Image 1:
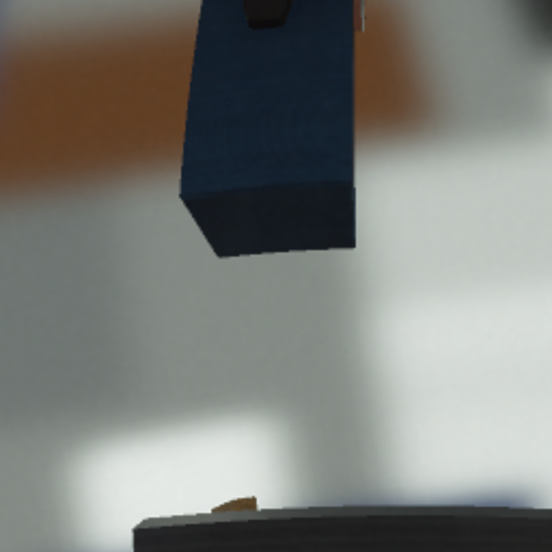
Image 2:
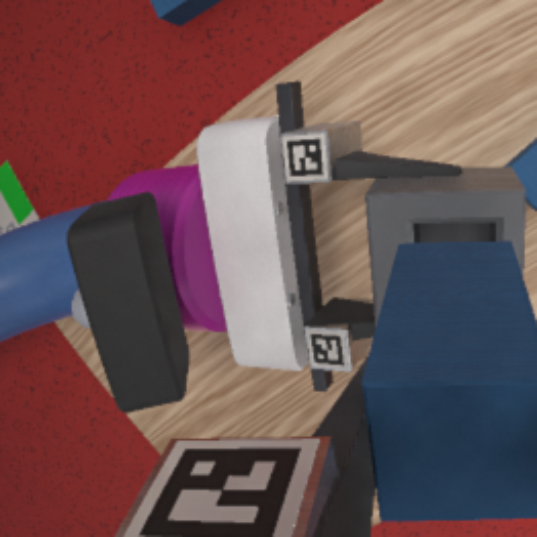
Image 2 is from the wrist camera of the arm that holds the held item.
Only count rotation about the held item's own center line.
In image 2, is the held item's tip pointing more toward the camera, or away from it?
Away
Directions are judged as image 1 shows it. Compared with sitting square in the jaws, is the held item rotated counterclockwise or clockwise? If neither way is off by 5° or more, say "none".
none
